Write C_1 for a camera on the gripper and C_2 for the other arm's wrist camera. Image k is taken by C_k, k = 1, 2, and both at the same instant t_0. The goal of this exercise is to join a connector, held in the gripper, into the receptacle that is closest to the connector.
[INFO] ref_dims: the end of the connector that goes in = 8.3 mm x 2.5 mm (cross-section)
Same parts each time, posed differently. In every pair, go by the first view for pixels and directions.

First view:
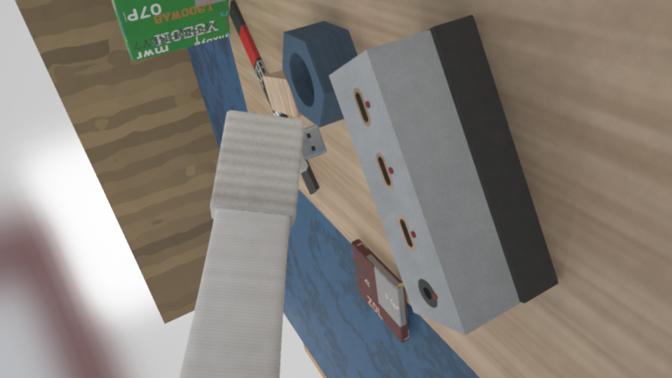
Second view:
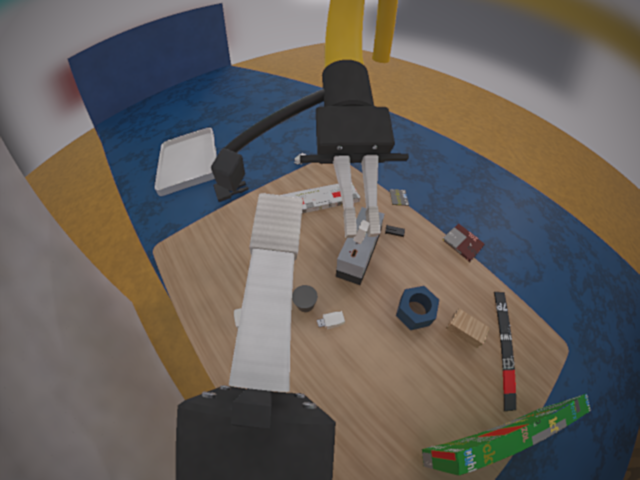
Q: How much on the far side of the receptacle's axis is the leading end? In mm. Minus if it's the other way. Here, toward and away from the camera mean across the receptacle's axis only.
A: 0.5

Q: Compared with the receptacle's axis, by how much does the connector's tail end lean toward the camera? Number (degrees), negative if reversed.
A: -10

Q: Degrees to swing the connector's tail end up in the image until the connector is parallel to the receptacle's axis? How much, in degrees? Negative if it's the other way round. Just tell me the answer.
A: 0

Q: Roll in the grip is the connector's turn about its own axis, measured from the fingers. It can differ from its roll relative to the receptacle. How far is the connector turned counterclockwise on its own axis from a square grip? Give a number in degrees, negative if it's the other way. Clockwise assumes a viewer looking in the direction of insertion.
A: -27

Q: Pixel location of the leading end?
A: (321, 138)

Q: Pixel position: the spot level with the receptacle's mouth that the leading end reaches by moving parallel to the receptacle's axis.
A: (366, 121)

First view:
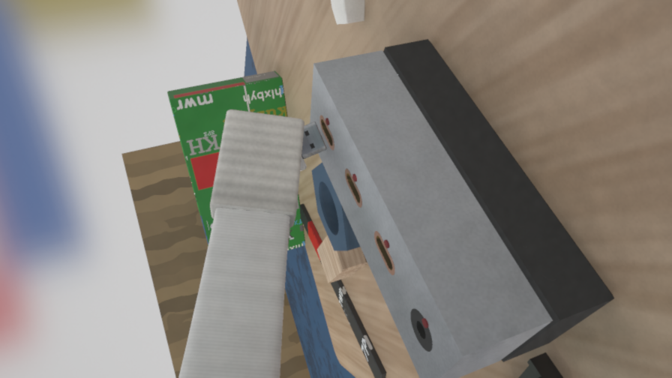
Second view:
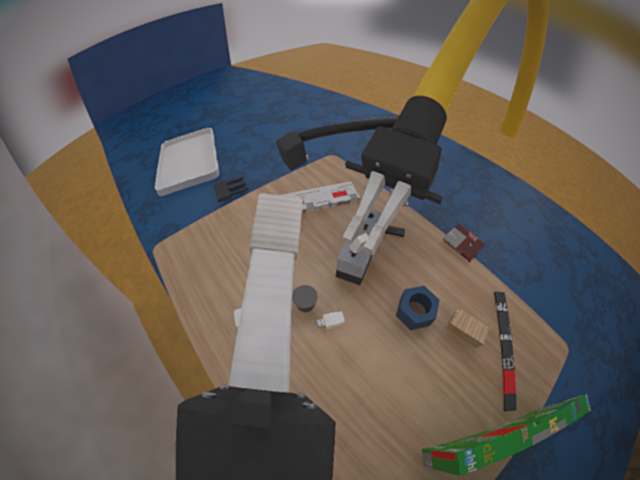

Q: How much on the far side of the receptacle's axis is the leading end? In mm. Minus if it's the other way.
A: -1.2

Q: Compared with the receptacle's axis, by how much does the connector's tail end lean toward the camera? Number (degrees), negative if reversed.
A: -14

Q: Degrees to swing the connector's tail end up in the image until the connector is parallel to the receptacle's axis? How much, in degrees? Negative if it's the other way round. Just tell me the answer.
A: 10

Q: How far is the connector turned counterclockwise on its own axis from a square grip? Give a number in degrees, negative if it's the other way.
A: -22

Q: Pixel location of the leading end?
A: (321, 135)

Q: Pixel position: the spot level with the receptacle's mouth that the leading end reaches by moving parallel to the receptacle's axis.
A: (328, 133)

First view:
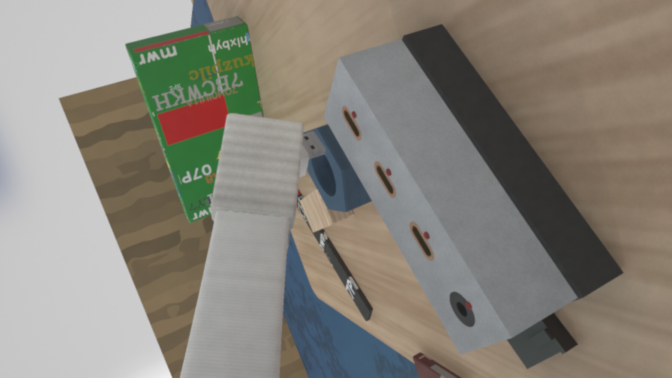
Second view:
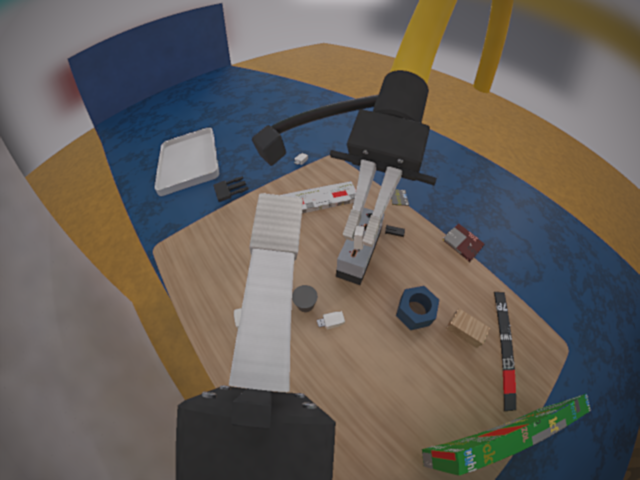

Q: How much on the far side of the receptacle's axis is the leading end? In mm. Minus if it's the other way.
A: 3.7

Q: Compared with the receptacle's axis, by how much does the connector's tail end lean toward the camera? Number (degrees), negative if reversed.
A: 5

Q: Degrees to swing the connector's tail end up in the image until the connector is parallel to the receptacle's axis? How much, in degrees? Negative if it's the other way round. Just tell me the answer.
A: -2

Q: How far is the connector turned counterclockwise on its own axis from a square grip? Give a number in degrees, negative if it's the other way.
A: 10

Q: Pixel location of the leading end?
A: (319, 142)

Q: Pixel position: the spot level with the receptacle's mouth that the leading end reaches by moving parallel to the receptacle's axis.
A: (349, 131)
